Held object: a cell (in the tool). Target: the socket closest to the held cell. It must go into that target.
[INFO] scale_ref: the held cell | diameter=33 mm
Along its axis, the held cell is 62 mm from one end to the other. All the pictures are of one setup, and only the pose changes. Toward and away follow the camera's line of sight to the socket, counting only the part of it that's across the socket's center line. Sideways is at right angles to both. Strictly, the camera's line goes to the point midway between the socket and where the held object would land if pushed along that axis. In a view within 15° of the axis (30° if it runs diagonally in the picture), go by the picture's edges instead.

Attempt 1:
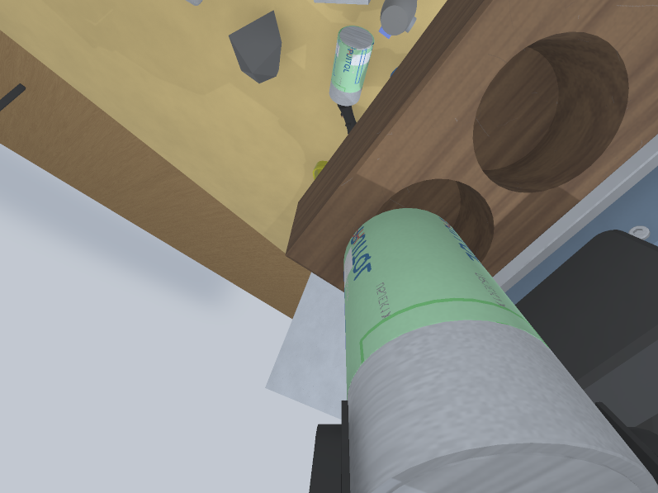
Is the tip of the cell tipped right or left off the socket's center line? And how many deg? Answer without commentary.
Right, 2°

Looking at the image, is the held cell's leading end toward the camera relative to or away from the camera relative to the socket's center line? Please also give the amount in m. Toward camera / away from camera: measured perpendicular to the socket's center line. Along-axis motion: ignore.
Away, 0.0019 m
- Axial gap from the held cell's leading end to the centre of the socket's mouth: 0.0007 m

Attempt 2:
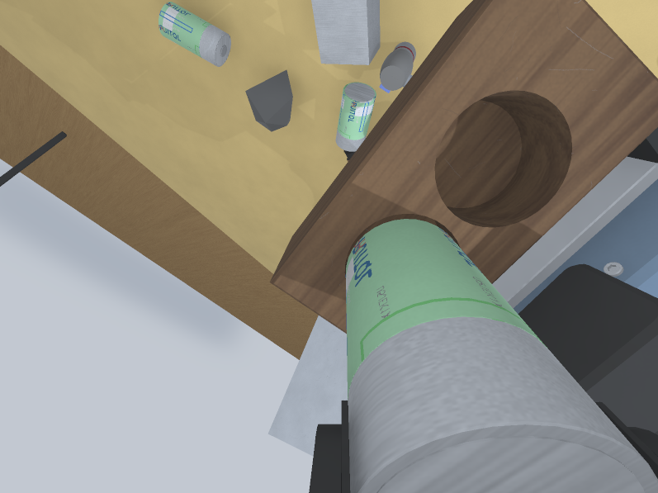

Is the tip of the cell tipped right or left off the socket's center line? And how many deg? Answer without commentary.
Right, 1°

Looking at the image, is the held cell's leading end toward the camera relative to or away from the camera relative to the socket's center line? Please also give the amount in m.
Toward, 0.0007 m
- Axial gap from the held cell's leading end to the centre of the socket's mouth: 0.0025 m

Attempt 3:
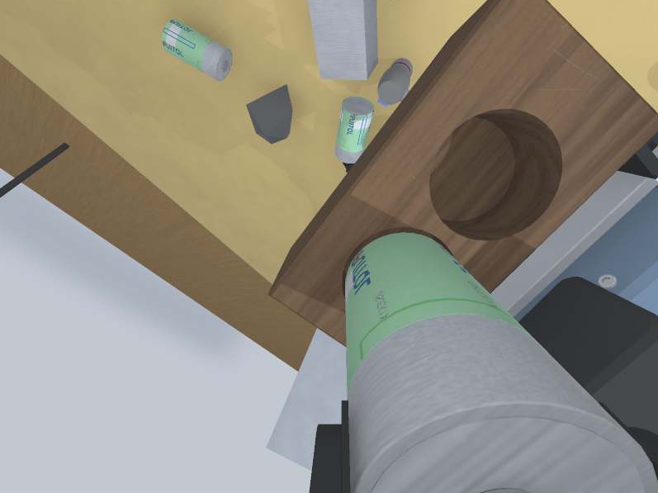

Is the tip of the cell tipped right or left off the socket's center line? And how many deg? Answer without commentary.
0°

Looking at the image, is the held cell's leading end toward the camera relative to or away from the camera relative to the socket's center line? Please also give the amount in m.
0.0000 m
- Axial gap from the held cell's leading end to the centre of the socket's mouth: 0.0022 m

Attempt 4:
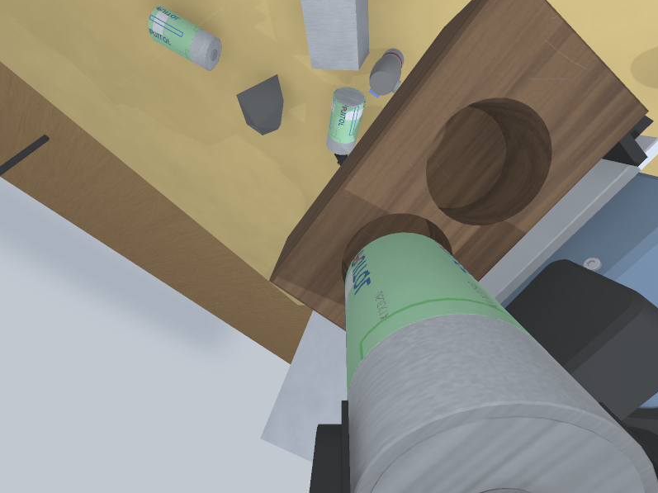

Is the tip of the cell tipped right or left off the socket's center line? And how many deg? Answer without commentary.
Right, 1°

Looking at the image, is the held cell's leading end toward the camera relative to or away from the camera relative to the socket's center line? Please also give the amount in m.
Away, 0.0026 m
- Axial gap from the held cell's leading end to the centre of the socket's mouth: 0.0069 m

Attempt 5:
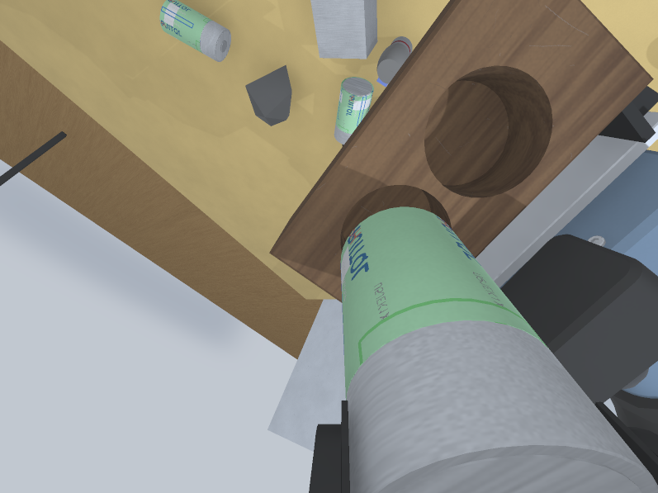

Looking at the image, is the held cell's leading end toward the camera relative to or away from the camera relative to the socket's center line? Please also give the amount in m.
Away, 0.0019 m
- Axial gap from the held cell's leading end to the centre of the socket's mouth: 0.0110 m

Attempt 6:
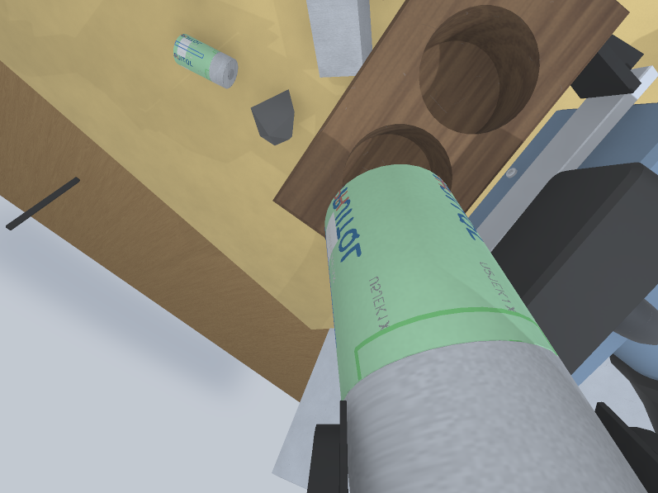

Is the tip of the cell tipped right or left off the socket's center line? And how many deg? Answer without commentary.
Left, 6°

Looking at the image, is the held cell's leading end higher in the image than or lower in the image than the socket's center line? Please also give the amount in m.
Lower, 0.0098 m

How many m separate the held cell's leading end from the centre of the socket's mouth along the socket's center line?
Can't tell exactly from nearly end-on: about 0.0130 to 0.0250 m. A look from the side would settle it.

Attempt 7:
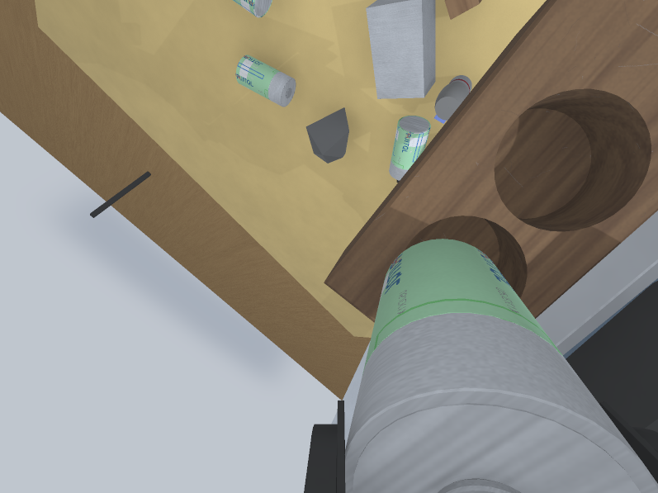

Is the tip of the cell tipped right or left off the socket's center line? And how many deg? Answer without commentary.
Right, 4°

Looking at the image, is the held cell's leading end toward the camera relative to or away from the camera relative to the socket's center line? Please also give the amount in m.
Away, 0.0022 m
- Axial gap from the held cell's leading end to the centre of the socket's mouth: 0.0012 m

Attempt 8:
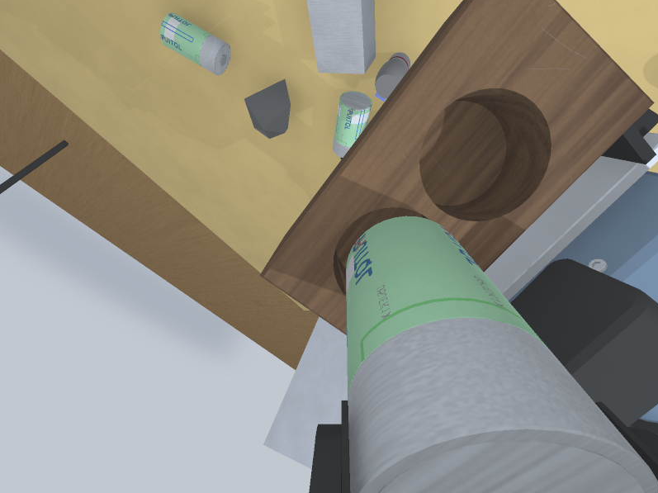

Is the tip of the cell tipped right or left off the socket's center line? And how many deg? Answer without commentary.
Right, 3°
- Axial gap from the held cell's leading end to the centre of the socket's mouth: 0.0049 m
